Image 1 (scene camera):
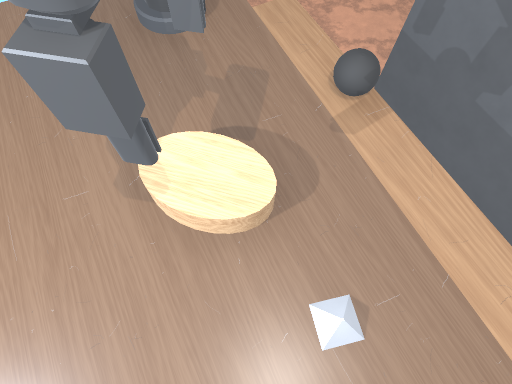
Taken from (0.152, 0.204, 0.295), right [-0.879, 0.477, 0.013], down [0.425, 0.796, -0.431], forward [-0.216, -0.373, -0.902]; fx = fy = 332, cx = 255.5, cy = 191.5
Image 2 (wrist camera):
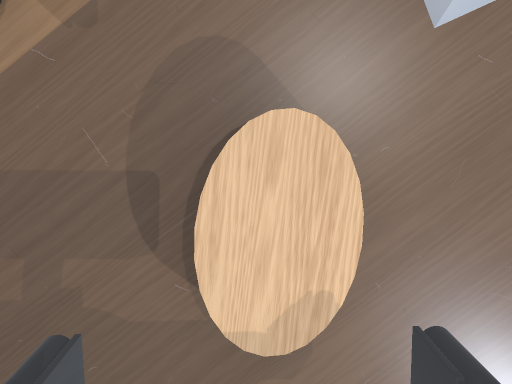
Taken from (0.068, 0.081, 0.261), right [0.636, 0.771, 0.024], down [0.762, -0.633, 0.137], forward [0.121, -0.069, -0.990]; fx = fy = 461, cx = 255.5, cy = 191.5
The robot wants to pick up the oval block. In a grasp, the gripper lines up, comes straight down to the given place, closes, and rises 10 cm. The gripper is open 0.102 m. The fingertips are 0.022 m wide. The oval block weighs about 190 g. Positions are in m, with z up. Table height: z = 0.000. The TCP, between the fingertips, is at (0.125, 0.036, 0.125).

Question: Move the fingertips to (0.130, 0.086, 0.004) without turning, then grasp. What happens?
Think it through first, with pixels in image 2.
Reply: Open fingertips: (231, 208) and (410, 205)
Their height above the table: 0.004 m
Way in: a finger hits the oval block at (205, 233).
Answer: A finger hits the oval block on the way in.
